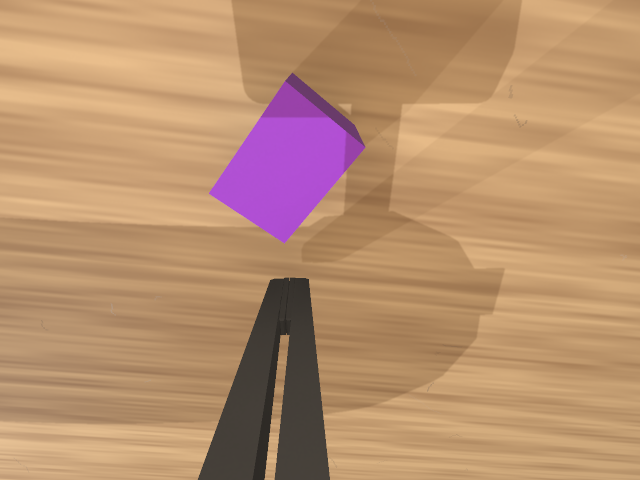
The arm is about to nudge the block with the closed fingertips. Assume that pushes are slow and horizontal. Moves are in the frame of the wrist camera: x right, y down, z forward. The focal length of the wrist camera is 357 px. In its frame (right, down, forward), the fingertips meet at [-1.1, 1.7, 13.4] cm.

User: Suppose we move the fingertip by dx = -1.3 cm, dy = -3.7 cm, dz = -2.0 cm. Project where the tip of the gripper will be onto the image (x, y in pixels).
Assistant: [244, 176]

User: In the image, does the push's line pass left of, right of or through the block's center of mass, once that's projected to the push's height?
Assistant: Left of it

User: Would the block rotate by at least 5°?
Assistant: Yes

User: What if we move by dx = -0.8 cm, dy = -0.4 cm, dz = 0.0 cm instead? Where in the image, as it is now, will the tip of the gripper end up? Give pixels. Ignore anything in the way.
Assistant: [269, 272]

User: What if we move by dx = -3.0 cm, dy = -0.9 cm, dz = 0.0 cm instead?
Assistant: [209, 260]
